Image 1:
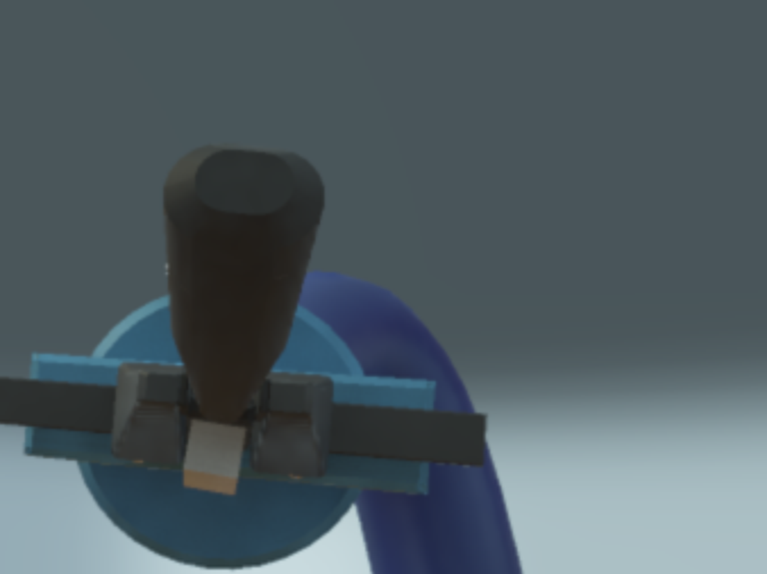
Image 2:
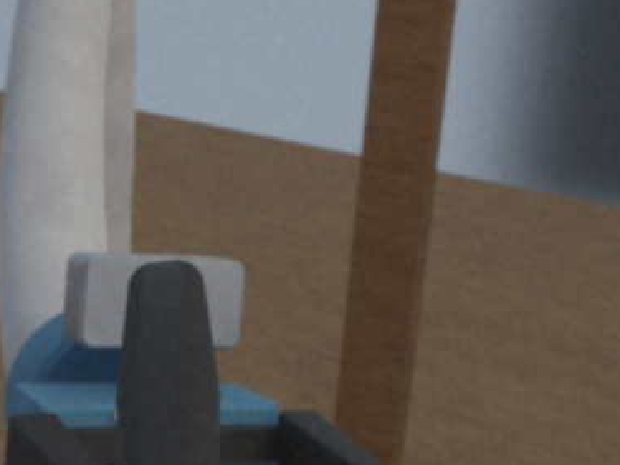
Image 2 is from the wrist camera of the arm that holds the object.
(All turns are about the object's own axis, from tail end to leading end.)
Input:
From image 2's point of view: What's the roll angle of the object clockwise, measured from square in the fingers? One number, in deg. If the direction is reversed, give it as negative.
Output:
-5
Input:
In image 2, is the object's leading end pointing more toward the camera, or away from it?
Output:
away
